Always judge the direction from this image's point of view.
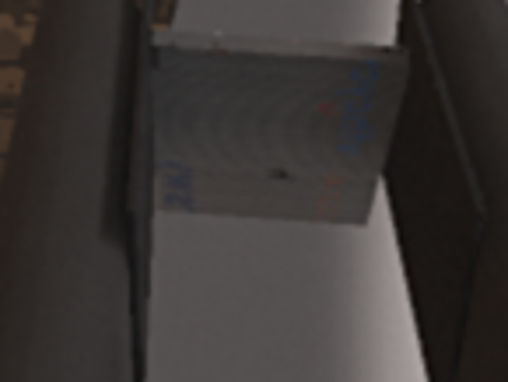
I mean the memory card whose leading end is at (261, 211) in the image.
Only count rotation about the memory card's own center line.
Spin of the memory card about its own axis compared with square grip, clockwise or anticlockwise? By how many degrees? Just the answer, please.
clockwise, 5 deg
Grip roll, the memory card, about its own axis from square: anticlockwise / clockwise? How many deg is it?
clockwise, 5 deg
